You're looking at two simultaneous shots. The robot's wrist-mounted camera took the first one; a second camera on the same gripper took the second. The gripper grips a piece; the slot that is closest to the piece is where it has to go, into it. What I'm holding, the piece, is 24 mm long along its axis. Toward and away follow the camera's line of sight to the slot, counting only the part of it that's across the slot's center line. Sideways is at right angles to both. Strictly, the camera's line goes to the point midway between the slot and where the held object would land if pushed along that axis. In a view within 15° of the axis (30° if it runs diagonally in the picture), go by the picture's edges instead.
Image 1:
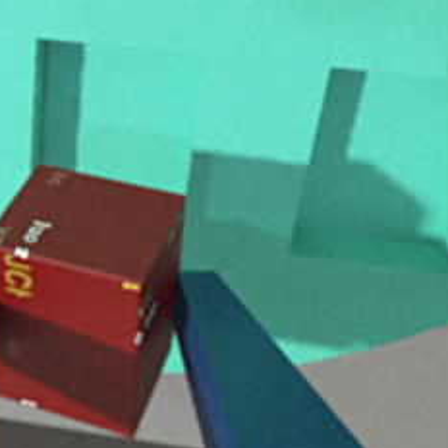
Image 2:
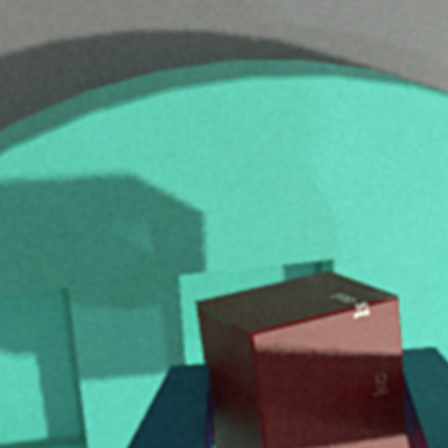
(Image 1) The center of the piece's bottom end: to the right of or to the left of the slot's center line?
Right
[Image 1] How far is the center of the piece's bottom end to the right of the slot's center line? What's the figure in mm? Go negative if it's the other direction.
4
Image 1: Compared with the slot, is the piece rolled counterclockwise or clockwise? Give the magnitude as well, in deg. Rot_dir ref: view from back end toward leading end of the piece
Counterclockwise, 2 deg
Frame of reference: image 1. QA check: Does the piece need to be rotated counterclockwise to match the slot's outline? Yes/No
No
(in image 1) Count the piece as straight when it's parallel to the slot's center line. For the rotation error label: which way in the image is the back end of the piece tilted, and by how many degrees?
Left, 13°
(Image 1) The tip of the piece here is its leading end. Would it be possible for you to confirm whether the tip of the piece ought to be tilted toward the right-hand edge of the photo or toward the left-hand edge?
It ought to be tilted toward the left-hand edge.
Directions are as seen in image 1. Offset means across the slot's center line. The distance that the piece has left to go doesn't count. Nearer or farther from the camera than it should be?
farther
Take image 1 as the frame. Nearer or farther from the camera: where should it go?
nearer
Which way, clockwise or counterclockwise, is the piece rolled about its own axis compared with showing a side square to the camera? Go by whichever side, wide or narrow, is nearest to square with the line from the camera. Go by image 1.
Counterclockwise
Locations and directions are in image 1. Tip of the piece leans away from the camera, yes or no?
No
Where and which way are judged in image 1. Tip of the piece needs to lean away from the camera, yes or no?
Yes
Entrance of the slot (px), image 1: (110, 143)
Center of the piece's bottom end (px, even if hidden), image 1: (109, 256)
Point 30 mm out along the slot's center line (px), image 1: (94, 222)
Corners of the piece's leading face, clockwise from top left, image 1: (42, 164), (184, 195), (170, 342), (46, 308)
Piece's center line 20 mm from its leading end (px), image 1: (68, 330)
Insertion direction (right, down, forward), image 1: [0.18, -0.52, 0.83]
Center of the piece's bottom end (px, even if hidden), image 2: (273, 376)
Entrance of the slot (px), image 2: (261, 358)
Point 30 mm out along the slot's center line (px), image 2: (295, 425)
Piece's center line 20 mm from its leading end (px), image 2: (326, 411)
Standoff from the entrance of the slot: 27 mm
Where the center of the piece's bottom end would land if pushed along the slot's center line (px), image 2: (245, 321)
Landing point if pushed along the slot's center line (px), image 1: (121, 183)
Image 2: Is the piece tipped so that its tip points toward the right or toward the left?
Its tip points toward the left.
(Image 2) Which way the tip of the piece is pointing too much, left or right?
It points too much to the left.
